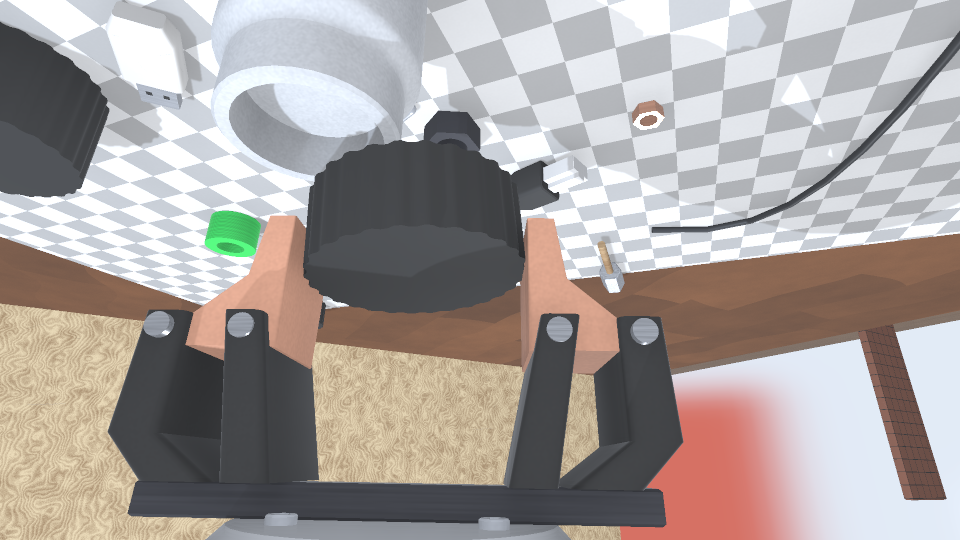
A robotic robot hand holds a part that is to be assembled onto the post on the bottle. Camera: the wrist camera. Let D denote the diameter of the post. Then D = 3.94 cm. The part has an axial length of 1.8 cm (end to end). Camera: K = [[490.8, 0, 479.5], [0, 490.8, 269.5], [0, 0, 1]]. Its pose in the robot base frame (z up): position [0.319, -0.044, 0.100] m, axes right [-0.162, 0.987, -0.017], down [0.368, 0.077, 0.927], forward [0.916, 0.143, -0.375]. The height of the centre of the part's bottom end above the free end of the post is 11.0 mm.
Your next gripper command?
Swing the part's rear end 4° left and 3° away from the camera, pivoting on its leading end. Shift the part 0.025 m left and 0.004 m towards the camera. Then push it straight on.

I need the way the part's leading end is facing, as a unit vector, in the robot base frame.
[0.04, -0.08, -1.00]

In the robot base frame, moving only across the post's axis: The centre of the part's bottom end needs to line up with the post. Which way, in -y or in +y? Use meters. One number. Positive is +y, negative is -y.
-0.024

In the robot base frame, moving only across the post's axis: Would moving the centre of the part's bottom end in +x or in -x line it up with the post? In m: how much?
-x, 0.006 m

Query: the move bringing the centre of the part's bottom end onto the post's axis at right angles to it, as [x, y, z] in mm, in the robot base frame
[-6.5, -24.4, 0.0]

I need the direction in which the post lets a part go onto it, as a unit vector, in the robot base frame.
[0.00, 0.00, -1.00]

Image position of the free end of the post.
(309, 136)

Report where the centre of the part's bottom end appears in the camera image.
(416, 205)

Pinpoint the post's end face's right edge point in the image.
(396, 152)

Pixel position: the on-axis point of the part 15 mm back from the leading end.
(417, 265)

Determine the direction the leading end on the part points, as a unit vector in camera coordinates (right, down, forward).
[-0.07, -0.91, 0.40]

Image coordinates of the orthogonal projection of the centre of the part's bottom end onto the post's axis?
(302, 179)

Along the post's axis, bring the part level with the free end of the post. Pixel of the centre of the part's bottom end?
(419, 165)

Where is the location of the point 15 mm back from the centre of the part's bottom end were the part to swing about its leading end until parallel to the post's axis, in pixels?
(412, 265)

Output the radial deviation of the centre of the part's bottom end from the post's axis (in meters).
0.025 m
